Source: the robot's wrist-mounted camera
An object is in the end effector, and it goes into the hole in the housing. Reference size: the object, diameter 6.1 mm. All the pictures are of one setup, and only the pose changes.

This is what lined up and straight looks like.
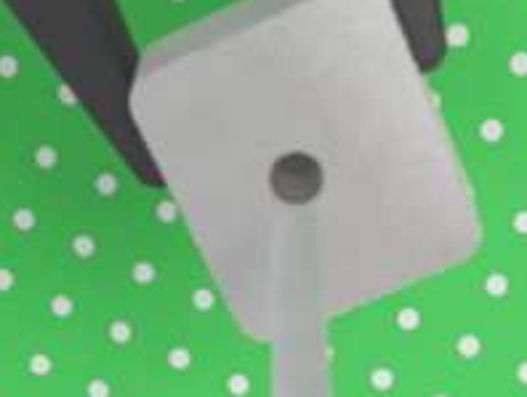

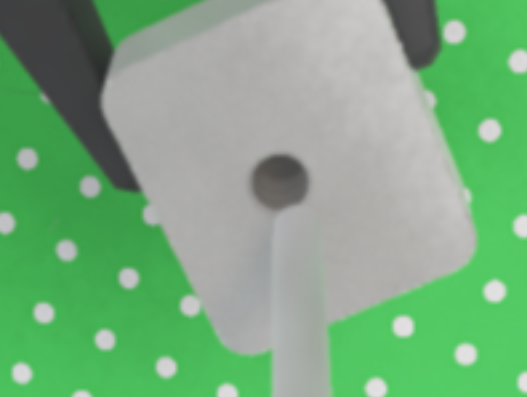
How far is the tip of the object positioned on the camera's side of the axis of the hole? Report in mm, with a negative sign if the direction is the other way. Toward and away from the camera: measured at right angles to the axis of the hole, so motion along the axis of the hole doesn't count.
-5

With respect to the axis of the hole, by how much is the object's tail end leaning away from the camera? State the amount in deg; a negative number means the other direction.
0

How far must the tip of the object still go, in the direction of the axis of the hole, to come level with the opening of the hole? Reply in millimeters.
3 mm

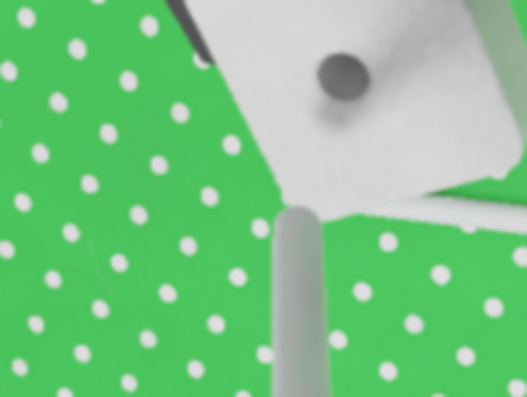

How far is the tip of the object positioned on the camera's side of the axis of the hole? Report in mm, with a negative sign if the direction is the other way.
-2

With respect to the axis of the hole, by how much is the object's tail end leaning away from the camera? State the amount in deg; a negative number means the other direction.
-18

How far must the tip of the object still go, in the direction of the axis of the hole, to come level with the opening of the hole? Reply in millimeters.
31 mm
